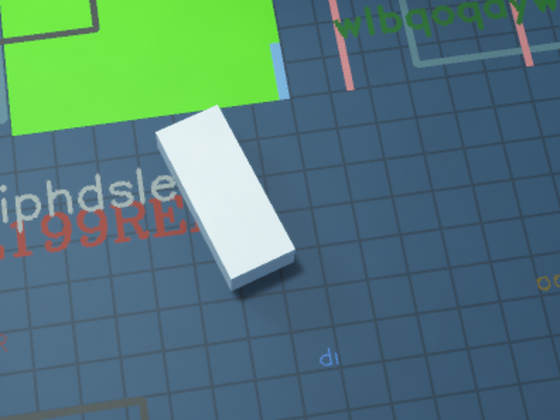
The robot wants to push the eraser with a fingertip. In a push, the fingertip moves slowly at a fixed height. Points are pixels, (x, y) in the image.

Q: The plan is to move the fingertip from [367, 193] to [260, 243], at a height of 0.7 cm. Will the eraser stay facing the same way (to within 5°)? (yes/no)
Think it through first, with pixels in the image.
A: In the image, it goes mostly left.
The center of mass is at [224, 196].
The push's line passes below the center of mass.
Pushing left, below the center of mass, turns it clockwise.
Answer: no
